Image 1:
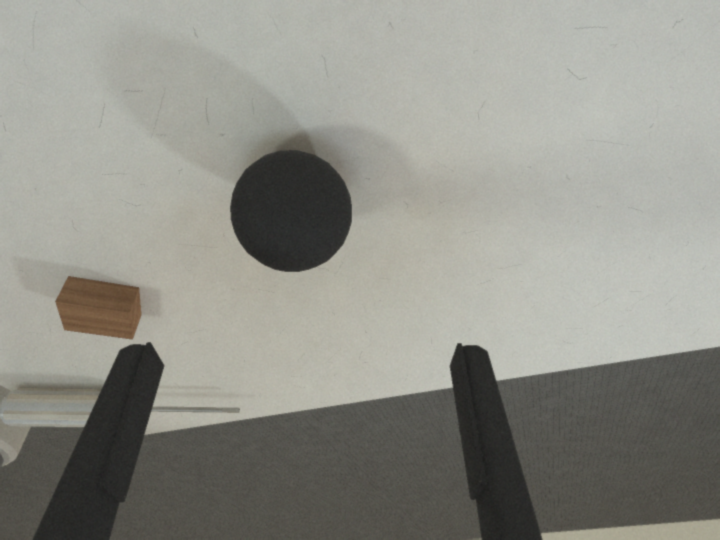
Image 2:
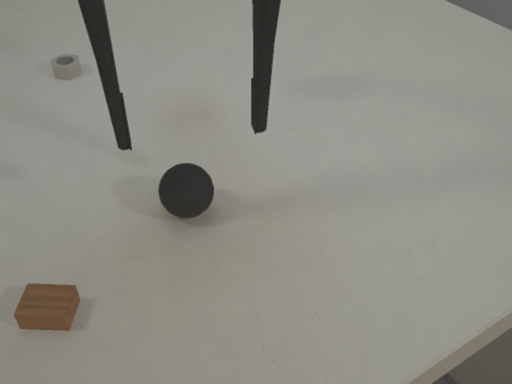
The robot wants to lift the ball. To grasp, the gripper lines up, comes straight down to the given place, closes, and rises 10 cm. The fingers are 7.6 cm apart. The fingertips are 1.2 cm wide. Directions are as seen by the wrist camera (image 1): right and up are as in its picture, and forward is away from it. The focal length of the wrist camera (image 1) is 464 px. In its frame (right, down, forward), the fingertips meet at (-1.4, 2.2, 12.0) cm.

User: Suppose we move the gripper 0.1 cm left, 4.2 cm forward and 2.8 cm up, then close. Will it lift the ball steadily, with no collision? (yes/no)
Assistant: no

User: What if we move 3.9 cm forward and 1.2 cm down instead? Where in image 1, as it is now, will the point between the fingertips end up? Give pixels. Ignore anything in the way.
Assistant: (320, 368)

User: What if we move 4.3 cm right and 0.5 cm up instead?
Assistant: (471, 336)

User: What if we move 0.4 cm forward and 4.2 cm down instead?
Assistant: (308, 509)

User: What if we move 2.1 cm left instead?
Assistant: (226, 354)

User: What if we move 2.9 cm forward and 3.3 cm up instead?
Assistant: (317, 235)

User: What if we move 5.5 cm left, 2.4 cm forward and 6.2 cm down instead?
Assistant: (139, 539)

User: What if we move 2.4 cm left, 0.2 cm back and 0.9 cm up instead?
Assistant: (212, 318)

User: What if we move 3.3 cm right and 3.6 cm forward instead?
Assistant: (417, 334)
